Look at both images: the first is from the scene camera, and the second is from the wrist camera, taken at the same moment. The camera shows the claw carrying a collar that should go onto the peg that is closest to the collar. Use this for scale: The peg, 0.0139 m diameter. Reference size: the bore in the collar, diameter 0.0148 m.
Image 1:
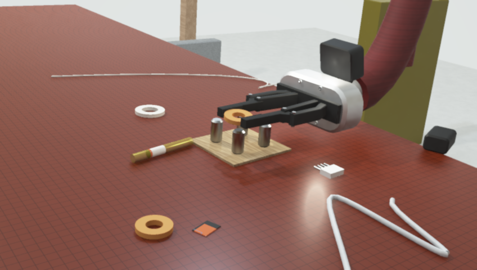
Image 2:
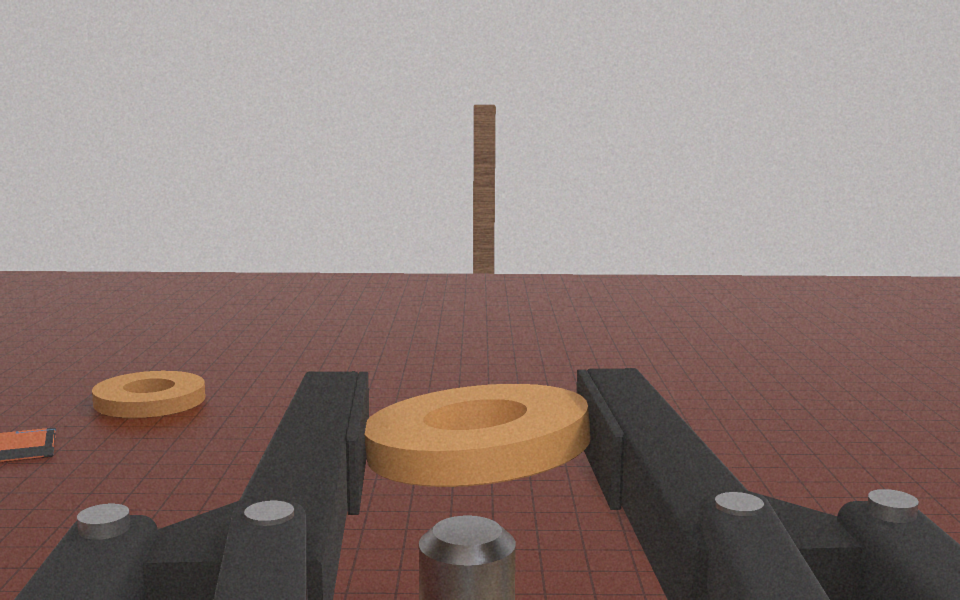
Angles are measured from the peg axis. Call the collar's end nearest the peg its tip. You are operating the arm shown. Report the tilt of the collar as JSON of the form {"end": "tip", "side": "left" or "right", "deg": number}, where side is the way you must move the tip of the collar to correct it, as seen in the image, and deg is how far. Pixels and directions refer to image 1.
{"end": "tip", "side": "right", "deg": 2}

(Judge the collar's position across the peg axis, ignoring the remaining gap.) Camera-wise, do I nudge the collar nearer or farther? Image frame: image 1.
nearer

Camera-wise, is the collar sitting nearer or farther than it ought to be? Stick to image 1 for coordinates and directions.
farther

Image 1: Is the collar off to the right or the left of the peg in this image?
The left

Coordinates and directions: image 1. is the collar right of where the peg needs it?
no

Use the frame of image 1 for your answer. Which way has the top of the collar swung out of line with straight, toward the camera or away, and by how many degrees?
Toward the camera, 6°

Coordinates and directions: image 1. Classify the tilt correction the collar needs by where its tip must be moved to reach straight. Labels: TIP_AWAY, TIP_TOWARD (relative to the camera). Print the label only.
TIP_TOWARD

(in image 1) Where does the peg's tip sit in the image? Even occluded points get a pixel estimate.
(238, 129)

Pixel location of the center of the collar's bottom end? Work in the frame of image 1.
(238, 119)

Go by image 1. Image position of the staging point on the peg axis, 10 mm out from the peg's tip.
(239, 121)

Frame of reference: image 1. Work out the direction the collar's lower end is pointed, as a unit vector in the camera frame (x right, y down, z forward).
[-0.09, 0.89, 0.45]

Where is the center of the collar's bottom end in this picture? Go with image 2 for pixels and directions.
(478, 447)

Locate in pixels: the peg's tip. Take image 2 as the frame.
(467, 529)

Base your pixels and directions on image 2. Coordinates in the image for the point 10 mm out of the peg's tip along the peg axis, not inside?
(467, 464)

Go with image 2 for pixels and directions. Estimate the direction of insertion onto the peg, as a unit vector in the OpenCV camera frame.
[-0.01, 0.98, 0.21]

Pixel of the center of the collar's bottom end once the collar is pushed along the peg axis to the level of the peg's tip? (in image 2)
(478, 527)

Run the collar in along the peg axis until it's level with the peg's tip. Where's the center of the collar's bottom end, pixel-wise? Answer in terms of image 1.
(237, 129)

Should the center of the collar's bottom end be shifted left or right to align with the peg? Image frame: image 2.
left

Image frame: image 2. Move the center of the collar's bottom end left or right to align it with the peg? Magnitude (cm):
left, 0.16 cm

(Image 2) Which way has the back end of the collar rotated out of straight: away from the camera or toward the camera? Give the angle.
Away from the camera, 2°

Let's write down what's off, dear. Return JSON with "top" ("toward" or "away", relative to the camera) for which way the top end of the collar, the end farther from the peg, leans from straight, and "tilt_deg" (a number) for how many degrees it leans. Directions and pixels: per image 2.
{"top": "away", "tilt_deg": 2}

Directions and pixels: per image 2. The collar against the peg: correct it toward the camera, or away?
toward the camera

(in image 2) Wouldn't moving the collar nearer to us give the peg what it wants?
Yes
